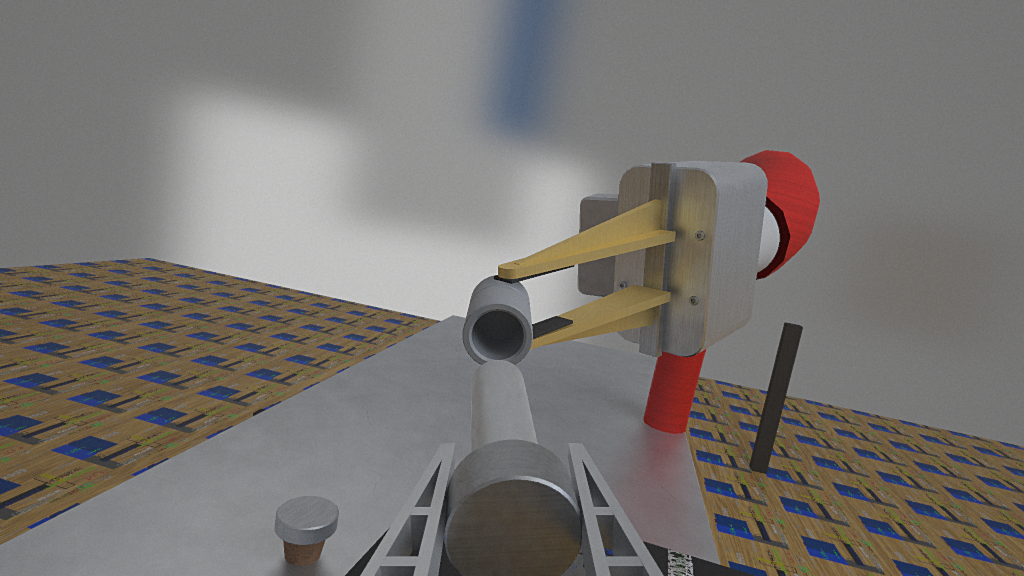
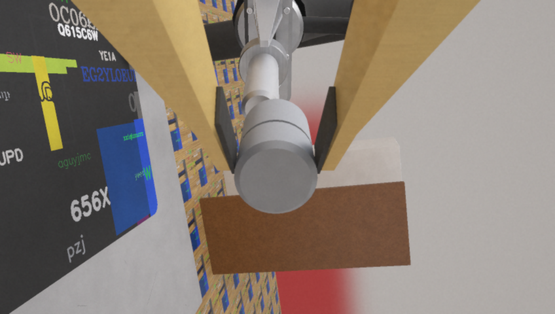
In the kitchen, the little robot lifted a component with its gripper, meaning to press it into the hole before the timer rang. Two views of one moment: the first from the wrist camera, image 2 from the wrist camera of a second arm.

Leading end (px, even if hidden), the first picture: (497, 381)
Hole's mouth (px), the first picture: (497, 336)
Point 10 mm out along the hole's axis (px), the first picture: (496, 347)
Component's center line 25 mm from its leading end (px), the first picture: (501, 422)
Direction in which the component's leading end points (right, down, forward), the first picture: [-0.07, -0.27, 0.96]
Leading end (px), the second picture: (259, 109)
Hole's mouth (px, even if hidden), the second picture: (275, 129)
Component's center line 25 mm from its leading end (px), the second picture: (261, 88)
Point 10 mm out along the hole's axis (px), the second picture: (275, 120)
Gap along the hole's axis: 22 mm
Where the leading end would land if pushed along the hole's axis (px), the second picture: (257, 128)
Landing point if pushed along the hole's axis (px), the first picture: (498, 354)
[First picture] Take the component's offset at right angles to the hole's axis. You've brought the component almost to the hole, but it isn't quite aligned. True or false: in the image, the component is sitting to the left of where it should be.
False
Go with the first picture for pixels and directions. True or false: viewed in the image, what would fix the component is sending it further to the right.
False
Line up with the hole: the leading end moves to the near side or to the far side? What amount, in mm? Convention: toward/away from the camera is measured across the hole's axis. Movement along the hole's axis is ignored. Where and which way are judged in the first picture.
7 mm to the near side
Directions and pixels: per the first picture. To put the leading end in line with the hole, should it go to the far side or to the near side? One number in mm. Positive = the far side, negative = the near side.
-7
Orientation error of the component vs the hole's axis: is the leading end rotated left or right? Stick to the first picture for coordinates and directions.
Left
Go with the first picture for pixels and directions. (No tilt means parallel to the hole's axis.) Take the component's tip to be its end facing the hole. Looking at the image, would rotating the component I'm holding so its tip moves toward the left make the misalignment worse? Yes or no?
Yes
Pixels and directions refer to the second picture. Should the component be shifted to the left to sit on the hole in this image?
No
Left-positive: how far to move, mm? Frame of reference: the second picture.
-7 mm
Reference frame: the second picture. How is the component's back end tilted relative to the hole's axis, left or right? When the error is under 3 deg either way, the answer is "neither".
neither
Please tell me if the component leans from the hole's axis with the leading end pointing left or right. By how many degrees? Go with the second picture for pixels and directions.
0 deg
